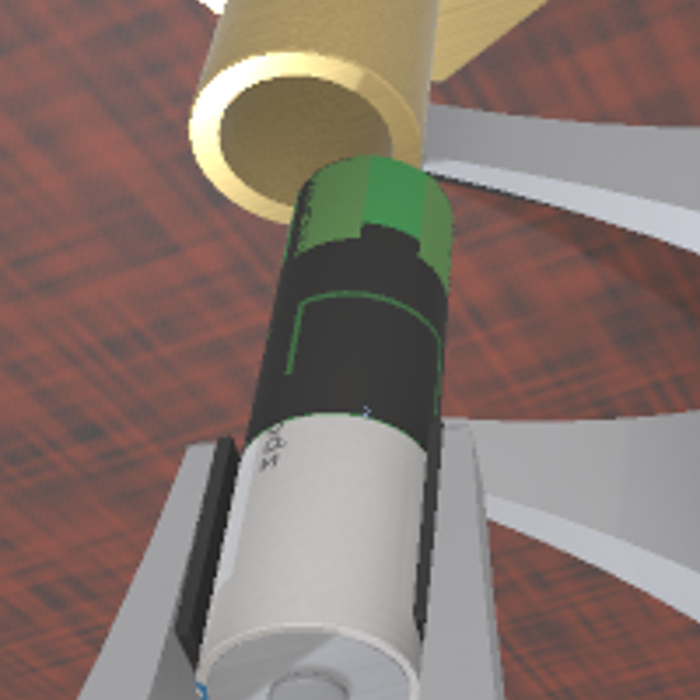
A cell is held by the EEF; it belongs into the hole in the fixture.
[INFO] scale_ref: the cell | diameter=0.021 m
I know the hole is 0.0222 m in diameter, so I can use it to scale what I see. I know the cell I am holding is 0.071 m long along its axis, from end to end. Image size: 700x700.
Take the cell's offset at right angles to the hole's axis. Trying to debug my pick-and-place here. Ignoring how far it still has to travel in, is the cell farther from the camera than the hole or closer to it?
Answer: Farther

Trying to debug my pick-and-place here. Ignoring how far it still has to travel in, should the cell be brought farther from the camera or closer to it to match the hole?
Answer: Closer

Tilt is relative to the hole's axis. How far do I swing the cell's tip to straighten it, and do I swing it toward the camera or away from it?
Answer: 2°, toward the camera
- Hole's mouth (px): (306, 144)
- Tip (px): (374, 216)
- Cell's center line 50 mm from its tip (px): (332, 520)
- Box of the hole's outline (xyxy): [218, 75, 392, 209]
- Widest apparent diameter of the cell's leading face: 160 px
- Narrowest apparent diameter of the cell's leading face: 120 px
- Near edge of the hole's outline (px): (316, 77)
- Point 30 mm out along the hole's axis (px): (270, 312)
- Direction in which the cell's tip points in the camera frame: [-0.05, -0.63, 0.77]
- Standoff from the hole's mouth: 2.3 mm
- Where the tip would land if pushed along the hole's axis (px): (376, 205)
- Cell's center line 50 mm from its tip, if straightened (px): (329, 531)
